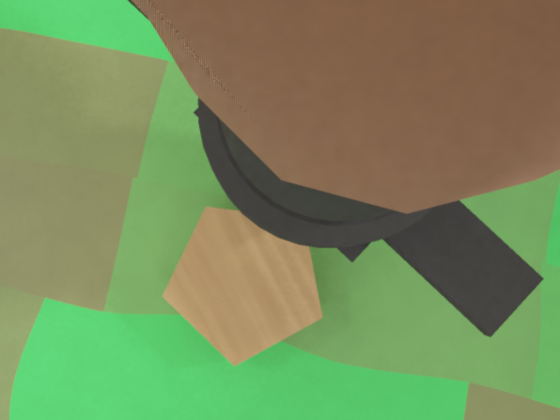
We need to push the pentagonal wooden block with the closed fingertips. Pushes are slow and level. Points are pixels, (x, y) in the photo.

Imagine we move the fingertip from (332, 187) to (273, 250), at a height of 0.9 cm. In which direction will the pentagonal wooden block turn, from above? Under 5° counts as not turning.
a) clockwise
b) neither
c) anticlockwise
b
